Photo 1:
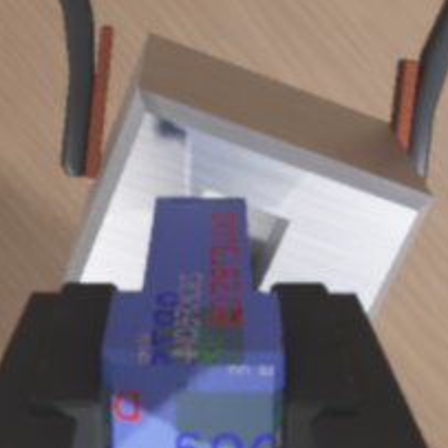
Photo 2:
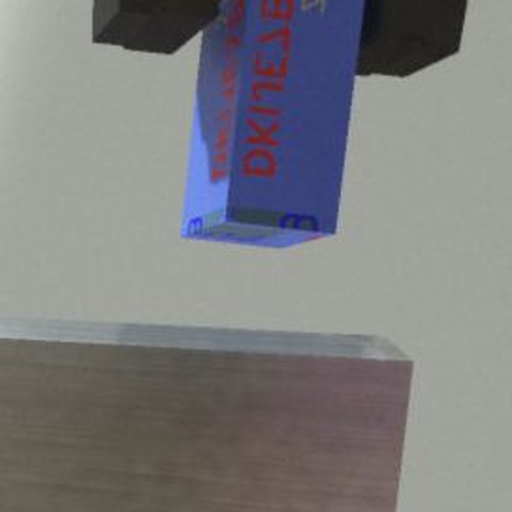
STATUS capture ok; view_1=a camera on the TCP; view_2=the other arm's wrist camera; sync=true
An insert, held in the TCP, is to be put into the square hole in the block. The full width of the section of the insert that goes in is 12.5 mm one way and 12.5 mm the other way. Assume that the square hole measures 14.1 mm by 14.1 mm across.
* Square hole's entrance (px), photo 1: (230, 244)
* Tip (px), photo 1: (200, 238)
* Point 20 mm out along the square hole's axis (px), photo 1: (235, 310)
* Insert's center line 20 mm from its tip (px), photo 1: (197, 311)
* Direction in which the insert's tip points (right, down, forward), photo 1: [0.02, -0.33, 0.94]
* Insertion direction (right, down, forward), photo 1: [0.00, -0.32, 0.95]
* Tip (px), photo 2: (254, 236)
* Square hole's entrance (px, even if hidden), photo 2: (184, 332)
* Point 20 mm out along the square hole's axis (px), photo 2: (200, 159)
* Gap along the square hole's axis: 11 mm
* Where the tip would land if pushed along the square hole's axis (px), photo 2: (244, 334)
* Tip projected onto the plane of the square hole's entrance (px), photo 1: (200, 206)

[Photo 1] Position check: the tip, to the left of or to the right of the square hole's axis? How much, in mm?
Left, 4 mm

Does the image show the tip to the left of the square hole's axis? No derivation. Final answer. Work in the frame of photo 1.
Yes

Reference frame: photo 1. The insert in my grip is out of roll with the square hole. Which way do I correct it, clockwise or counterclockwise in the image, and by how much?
Clockwise, by 21°.

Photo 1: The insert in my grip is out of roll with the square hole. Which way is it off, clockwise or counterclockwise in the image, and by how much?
Counterclockwise, by 21°.

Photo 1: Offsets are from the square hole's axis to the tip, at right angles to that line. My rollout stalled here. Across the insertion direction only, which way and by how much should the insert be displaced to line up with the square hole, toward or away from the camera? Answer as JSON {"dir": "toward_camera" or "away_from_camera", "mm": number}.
{"dir": "away_from_camera", "mm": 6}

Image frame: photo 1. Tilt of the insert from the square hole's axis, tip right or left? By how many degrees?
Right, 1°

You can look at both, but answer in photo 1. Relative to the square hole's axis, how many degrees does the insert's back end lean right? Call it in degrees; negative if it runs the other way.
-1
